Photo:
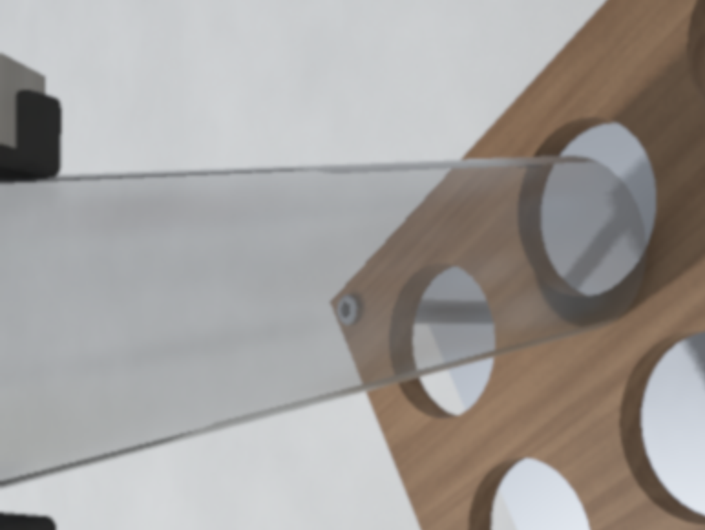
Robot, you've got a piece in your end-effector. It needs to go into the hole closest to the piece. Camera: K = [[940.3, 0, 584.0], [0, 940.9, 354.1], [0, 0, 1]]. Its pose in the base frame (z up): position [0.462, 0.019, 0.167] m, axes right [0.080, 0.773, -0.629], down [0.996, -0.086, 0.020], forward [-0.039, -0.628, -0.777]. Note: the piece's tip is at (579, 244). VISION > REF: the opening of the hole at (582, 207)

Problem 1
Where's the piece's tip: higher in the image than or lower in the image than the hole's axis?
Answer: Lower

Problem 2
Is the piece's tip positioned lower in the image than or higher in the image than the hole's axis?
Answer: Lower

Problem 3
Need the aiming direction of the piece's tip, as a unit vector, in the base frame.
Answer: [-0.16, 0.02, -0.99]

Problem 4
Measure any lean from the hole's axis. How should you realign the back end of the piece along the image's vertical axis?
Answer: Tilt it up

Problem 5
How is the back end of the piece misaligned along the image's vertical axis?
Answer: Tilted down

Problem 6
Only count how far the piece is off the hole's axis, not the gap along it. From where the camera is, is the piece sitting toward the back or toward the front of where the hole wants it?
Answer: front

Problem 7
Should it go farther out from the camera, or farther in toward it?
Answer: Farther out from the camera, 2.0 mm.

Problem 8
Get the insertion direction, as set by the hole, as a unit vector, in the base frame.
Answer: [0.00, 0.00, -1.00]

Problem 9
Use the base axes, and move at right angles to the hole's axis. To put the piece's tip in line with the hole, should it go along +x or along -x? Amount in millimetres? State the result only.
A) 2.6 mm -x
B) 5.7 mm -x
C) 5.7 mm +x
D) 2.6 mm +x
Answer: B

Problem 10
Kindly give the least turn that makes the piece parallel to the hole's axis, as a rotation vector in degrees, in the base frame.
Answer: [-1, -9, 0]
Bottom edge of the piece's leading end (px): (576, 320)
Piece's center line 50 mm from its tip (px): (281, 289)
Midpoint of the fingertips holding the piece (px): (13, 346)
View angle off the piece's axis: 39 degrees
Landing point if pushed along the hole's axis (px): (587, 245)
